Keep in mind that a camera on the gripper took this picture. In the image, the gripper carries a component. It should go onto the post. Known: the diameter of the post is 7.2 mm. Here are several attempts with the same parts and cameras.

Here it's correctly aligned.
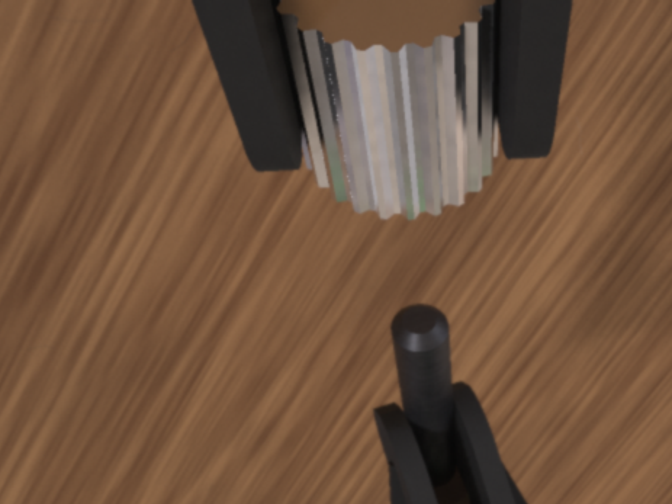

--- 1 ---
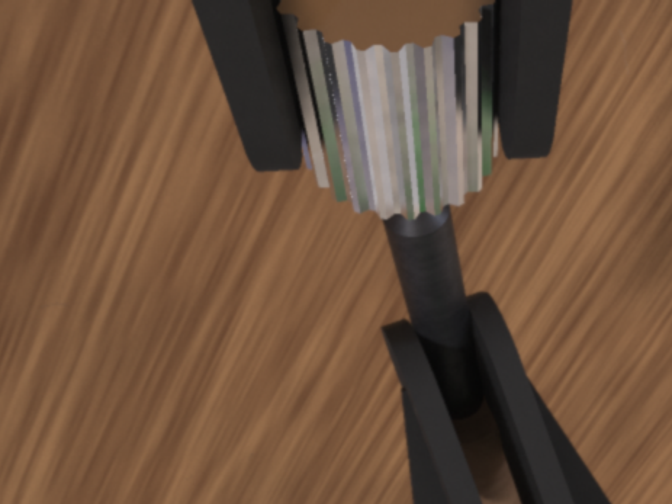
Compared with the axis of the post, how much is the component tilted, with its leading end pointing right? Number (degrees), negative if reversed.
-5
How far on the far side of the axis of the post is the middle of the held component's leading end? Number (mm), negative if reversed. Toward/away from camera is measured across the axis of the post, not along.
0.0
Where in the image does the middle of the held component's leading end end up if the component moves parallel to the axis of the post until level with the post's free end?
[413, 198]
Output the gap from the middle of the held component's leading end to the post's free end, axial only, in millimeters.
7.1

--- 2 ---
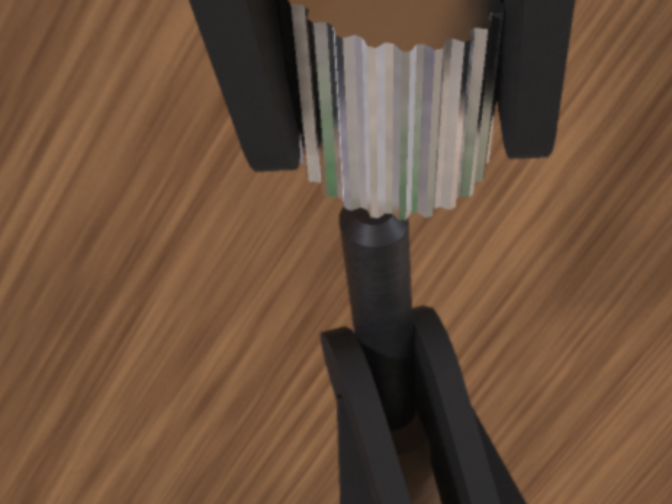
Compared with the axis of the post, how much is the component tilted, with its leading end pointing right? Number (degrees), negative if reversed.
-3
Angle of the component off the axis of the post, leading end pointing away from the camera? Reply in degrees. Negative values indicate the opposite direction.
0
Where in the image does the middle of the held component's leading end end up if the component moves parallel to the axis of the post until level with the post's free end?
[396, 209]
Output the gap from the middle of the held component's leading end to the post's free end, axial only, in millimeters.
8.3

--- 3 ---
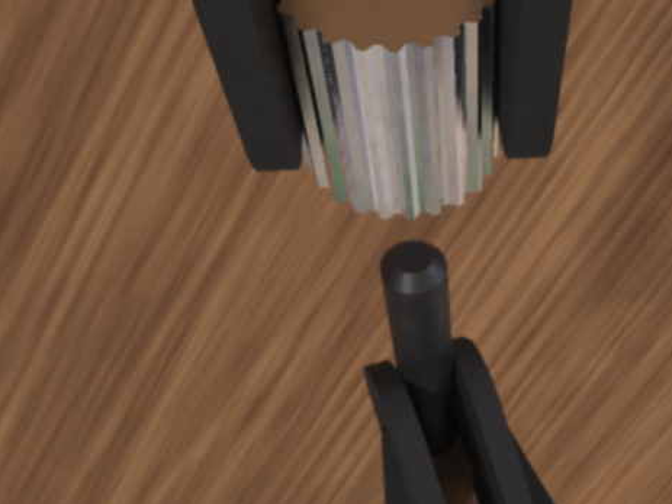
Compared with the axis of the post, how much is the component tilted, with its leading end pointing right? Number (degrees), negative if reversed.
0
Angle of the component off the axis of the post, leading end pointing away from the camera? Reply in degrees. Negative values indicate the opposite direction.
-1
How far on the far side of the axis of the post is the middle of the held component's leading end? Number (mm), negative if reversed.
3.4
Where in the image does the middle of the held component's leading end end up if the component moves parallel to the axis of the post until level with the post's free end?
[411, 231]
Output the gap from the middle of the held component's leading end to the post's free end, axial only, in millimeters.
12.1

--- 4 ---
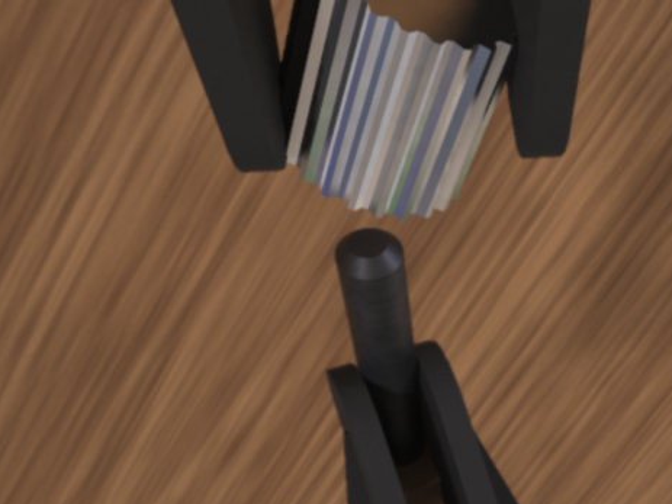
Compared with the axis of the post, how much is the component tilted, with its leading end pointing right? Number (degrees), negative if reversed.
-21
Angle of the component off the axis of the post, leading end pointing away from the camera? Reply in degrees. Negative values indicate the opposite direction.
-1
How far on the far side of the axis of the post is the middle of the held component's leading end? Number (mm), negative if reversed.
1.6
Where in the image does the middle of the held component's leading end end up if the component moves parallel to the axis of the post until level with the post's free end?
[381, 229]
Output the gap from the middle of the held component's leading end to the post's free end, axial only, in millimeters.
10.3

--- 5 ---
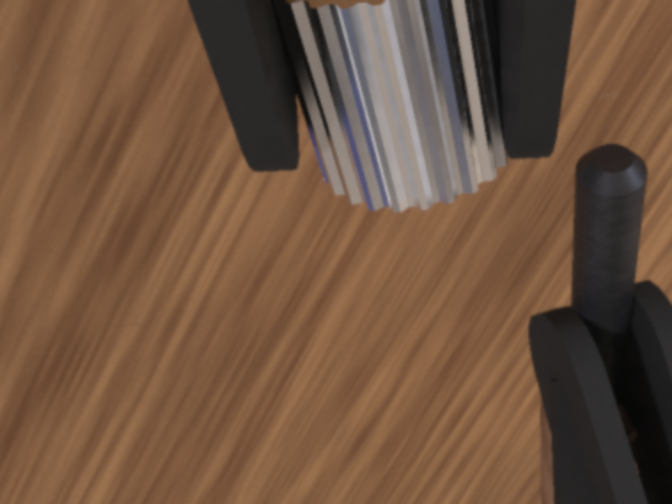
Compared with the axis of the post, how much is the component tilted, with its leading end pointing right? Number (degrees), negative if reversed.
5
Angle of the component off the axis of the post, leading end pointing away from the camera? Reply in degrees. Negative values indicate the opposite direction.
-8
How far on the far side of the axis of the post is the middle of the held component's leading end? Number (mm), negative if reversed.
-0.7
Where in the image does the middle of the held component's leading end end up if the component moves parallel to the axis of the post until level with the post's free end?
[419, 167]
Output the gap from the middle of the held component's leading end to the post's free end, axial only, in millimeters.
1.6

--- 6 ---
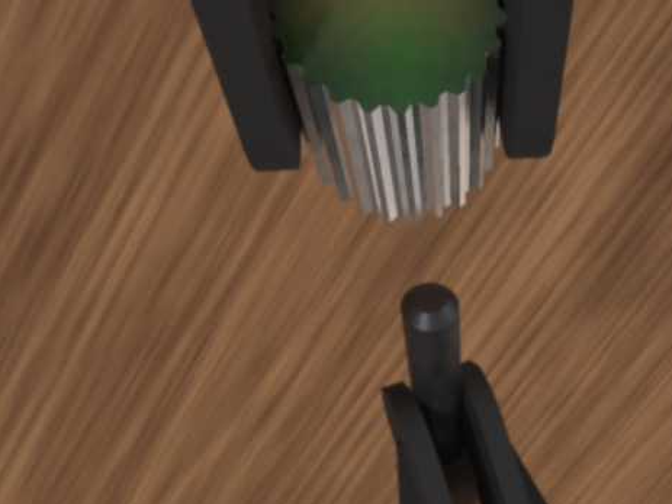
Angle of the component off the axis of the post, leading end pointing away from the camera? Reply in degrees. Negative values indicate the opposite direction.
14
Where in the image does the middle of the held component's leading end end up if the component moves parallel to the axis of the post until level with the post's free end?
[418, 299]
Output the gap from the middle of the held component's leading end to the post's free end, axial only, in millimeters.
26.2

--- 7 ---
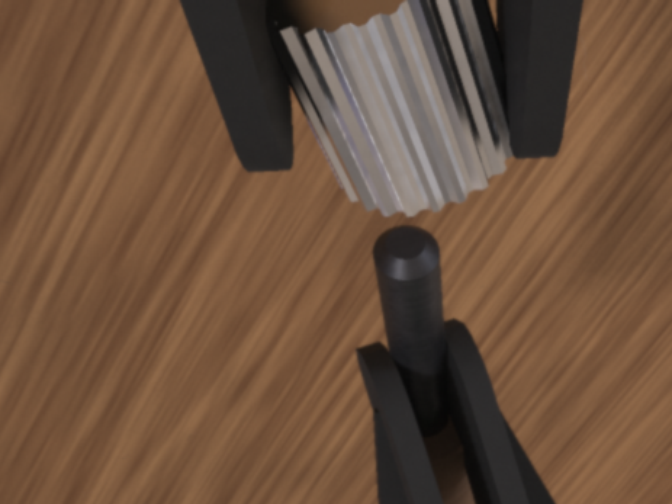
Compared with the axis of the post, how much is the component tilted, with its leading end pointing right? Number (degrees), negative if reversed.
15
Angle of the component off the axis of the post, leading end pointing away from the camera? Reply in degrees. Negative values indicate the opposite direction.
-12
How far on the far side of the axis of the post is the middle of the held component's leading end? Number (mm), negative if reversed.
1.5
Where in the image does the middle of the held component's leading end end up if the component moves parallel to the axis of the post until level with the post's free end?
[434, 230]
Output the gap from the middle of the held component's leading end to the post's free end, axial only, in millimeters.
11.7
